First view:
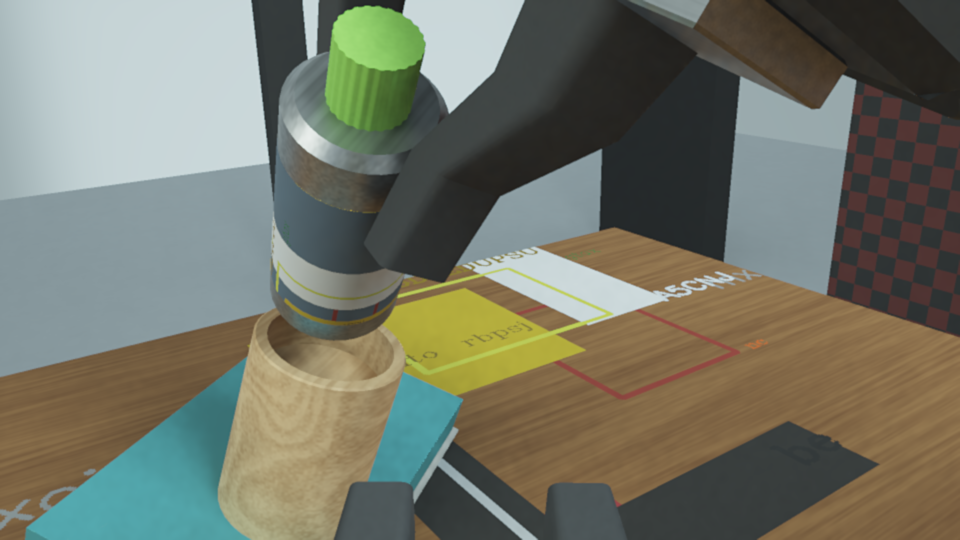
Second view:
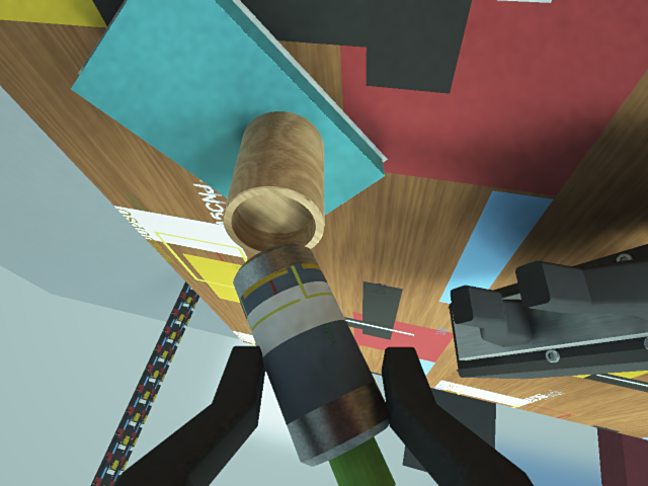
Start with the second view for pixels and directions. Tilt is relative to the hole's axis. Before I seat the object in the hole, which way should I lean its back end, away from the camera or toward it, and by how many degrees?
Toward the camera, by 13 degrees.
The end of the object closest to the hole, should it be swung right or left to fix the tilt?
It should be swung right.
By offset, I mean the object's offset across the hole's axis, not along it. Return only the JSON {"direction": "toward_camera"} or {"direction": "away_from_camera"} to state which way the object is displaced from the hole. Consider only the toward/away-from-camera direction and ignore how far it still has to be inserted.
{"direction": "away_from_camera"}
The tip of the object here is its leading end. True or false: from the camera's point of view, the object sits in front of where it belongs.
False
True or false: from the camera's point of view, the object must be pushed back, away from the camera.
False
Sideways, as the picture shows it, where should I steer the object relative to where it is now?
Further left
